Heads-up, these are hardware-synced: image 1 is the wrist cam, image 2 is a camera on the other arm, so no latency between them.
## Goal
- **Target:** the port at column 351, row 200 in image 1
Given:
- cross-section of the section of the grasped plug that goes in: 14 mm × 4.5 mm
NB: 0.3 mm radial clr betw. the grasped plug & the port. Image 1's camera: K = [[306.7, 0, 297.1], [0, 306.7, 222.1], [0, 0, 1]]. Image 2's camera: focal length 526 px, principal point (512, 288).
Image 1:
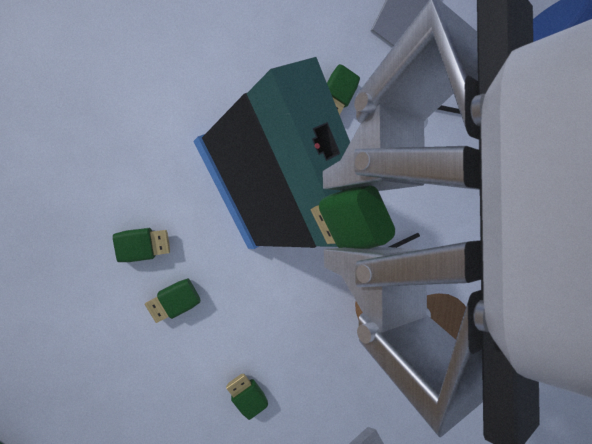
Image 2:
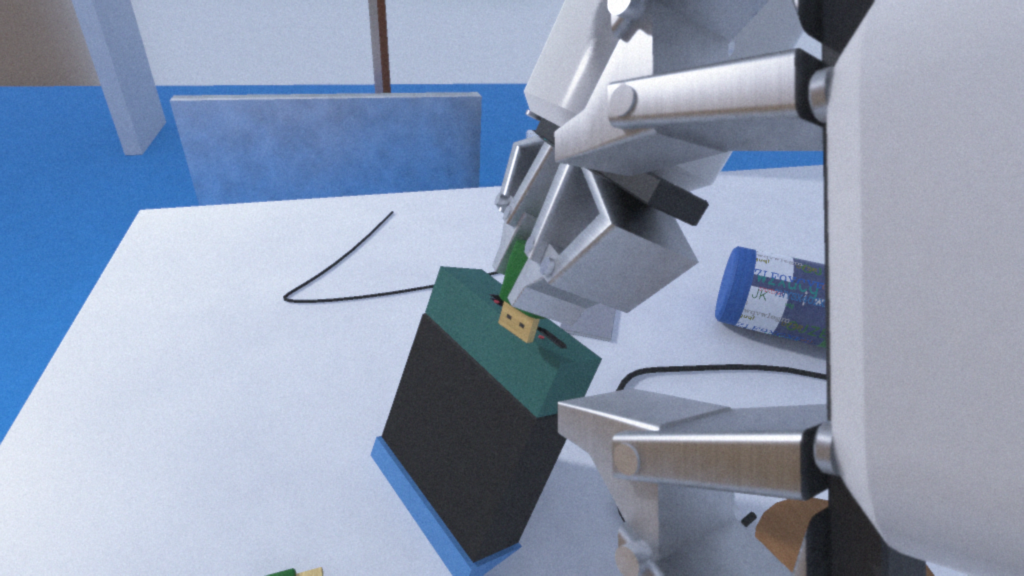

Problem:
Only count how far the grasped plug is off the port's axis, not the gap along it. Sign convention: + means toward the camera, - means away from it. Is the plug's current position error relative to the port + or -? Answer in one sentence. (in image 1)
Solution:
The error is +.

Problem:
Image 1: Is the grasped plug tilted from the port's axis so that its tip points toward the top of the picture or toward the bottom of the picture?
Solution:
Down

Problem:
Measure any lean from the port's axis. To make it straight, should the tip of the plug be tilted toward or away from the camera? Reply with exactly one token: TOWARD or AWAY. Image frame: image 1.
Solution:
TOWARD

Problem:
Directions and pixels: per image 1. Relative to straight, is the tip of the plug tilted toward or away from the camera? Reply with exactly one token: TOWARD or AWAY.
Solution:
AWAY

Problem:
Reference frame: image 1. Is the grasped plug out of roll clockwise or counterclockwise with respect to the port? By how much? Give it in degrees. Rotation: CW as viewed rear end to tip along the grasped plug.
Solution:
0°

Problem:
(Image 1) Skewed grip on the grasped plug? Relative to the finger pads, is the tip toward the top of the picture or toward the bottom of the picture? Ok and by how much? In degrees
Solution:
Down, 4°
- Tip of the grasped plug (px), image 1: (323, 223)
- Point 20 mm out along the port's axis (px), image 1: (390, 194)
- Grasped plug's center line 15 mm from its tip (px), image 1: (348, 220)
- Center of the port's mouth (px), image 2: (551, 337)
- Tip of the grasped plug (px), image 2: (517, 332)
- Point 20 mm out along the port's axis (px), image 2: (573, 285)
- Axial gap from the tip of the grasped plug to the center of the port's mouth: 2.8 mm
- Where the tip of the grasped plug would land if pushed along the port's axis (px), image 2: (513, 340)
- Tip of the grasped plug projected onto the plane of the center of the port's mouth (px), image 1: (318, 224)

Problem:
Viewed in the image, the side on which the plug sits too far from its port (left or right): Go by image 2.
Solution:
Left

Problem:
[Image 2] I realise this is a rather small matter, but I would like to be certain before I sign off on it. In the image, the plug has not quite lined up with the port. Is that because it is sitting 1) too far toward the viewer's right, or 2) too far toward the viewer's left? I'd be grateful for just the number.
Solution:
2
